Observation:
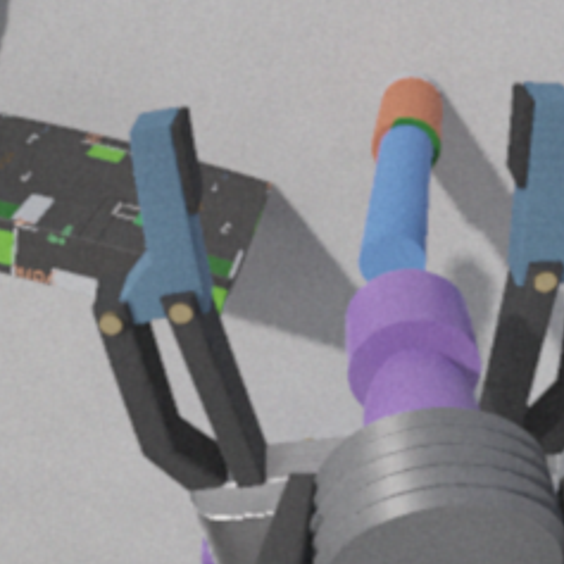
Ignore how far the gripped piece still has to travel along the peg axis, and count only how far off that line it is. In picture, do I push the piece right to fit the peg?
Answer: No
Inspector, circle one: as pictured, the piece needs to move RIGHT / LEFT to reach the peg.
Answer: Left
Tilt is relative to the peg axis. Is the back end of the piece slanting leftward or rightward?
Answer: It slants rightward.
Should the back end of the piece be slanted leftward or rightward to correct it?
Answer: It should be slanted leftward.
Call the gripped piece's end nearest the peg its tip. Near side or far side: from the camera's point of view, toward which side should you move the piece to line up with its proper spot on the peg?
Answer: Far side
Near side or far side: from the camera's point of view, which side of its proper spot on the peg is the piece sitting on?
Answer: Near side
